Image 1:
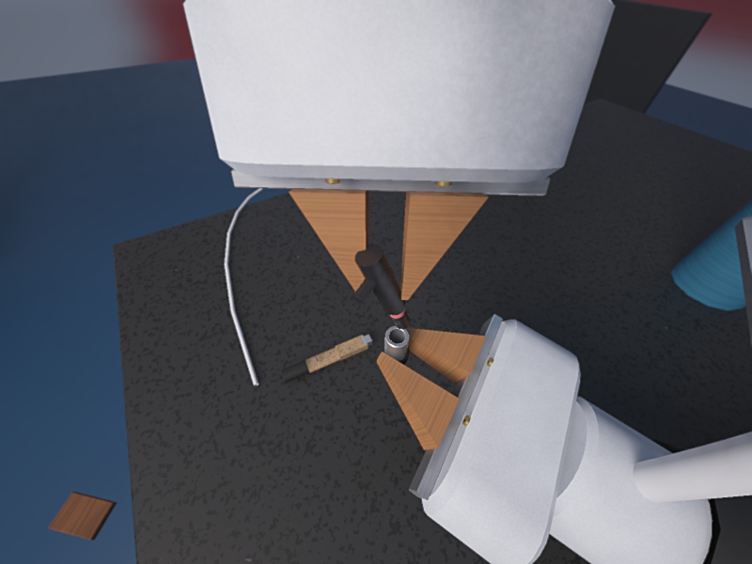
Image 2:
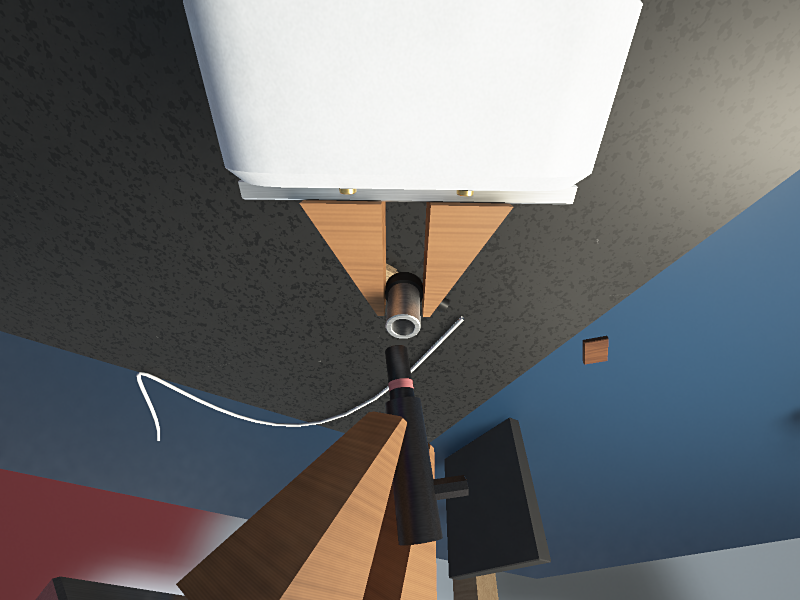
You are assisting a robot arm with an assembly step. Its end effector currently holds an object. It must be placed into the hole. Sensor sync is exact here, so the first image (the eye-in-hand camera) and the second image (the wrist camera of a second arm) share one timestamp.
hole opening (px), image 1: (397, 335)
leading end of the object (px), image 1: (403, 323)
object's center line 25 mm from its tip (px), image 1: (389, 295)
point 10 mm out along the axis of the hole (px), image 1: (398, 326)
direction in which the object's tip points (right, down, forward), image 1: [0.32, 0.59, 0.74]
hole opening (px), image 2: (403, 327)
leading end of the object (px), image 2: (396, 349)
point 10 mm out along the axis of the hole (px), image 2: (402, 348)
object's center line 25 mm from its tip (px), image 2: (406, 427)
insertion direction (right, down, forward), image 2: [0.03, -0.66, 0.75]
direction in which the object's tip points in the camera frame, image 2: [-0.12, -0.83, 0.54]
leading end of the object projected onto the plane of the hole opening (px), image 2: (397, 324)
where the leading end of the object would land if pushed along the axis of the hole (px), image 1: (401, 334)
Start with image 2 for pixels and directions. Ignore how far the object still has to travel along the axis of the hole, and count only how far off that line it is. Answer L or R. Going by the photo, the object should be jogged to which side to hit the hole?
R
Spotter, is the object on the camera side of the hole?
Yes
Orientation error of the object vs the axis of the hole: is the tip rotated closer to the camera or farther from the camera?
closer
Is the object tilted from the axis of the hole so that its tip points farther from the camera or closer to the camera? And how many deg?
16° closer
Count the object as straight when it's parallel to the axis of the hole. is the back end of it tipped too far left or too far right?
right
